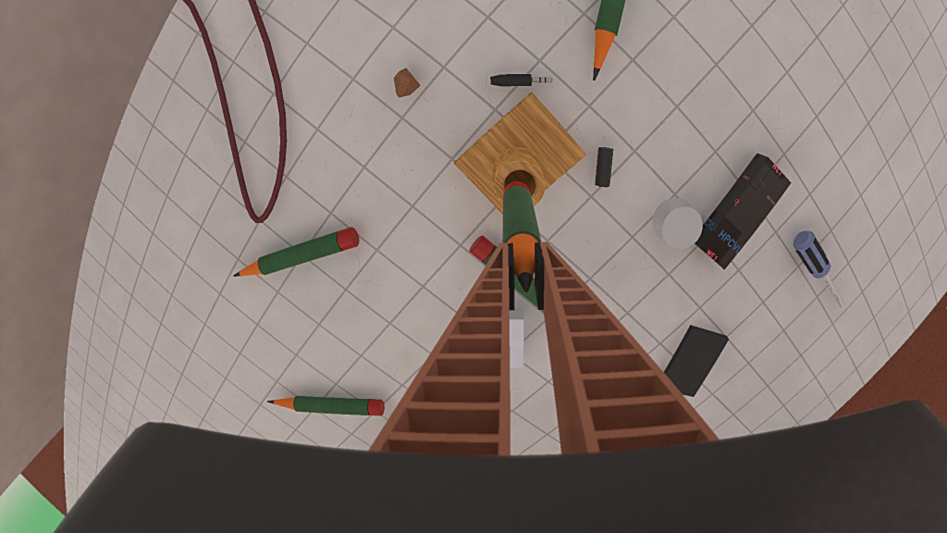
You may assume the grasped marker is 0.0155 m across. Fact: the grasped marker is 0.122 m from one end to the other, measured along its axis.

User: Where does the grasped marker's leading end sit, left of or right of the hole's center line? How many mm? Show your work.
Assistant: Leading end at (516, 194), hole at (519, 186)
Gap along the axis ≈ 7.7 mm
Pushed straight in, it lands at (516, 191)
Its miss has a component of 3.4 px left
Scale that way ≈ 1.72 px/mm
Offset = 3.4 / 1.72 = 2.0 mm
=> left, 2.0 mm

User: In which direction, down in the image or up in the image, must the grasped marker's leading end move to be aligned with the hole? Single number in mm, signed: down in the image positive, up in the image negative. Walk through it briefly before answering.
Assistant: Leading end at (516, 194), hole at (519, 186)
Gap along the axis ≈ 7.7 mm
Pushed straight in, it lands at (516, 191)
Its miss has a component of 5.2 px down in the image
Scale that way ≈ 1.67 px/mm
Offset = 5.2 / 1.67 = 3.1 mm
=> -3.1

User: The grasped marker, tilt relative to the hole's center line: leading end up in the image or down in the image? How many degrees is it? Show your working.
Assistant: Leading end at (516, 194)
50 mm back along its center line: (519, 220)
If it were straight, that would be at (519, 220)
The difference has a component of 0.0 px down in the image
At about 2.08 px/mm, that's 0.0 / 2.08 = 0.0 mm
Its tail end leans asin(0.0 / 50) = 0° that way
=> 0 deg

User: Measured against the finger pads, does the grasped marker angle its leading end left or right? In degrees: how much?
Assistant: 0 deg
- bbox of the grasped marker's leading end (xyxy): [504, 182, 528, 205]
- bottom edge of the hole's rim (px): (519, 201)
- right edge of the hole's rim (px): (535, 186)
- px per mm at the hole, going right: 1.7
